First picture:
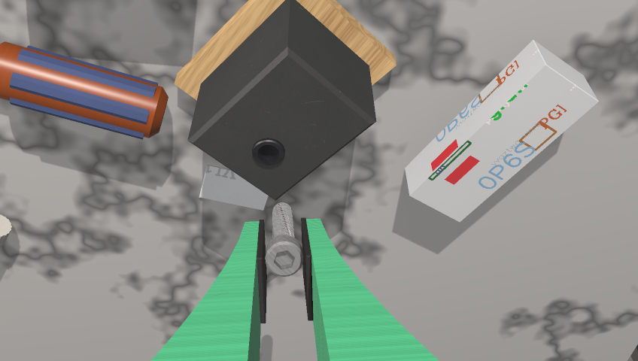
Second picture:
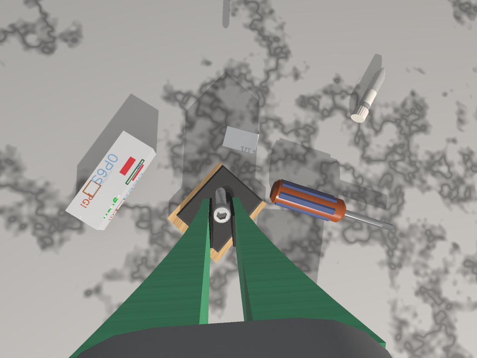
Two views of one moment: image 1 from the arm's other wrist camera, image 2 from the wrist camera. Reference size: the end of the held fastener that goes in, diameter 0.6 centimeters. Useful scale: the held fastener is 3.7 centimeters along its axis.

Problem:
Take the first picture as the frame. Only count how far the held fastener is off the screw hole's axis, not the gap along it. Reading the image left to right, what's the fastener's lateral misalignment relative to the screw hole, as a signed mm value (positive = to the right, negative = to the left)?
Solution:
+5 mm

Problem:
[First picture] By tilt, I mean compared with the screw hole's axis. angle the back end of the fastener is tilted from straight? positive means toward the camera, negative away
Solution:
+25.7°

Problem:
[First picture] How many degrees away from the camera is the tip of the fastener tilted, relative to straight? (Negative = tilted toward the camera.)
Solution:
25.7°
